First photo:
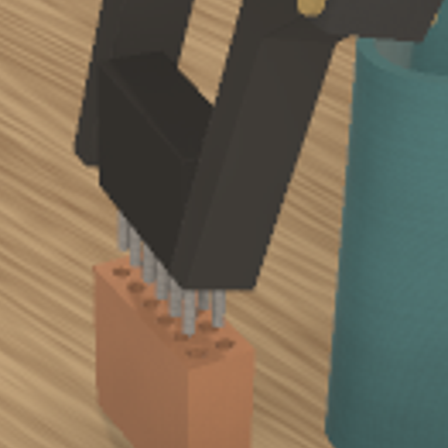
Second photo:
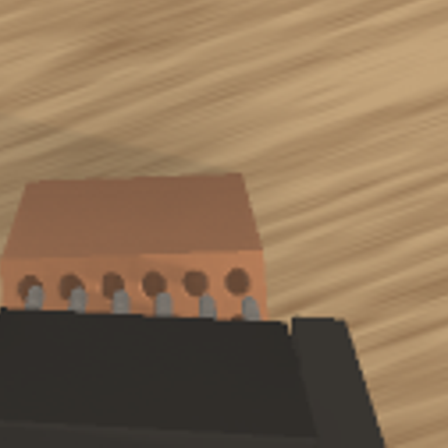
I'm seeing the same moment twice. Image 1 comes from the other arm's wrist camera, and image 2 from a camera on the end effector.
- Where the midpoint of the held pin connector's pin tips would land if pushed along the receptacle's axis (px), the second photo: (142, 310)
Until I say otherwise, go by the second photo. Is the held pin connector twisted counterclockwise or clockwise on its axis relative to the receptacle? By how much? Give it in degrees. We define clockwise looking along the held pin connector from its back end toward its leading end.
4° clockwise
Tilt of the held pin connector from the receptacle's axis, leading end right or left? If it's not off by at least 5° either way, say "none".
none
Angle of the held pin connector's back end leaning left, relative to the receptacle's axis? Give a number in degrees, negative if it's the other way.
0
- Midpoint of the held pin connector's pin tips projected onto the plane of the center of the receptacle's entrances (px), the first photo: (169, 303)
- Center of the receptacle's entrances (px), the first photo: (172, 306)
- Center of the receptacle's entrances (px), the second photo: (134, 310)
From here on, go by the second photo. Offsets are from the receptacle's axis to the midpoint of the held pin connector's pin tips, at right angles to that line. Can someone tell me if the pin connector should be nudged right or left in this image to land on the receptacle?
It should be nudged left.
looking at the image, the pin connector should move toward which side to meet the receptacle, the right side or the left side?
the left side
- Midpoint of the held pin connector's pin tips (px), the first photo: (169, 285)
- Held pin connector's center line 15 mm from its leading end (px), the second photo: (140, 393)
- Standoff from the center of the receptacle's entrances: 3.5 mm
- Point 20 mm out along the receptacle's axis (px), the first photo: (172, 199)
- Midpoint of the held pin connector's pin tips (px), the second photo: (142, 324)
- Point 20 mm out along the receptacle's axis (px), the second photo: (131, 399)
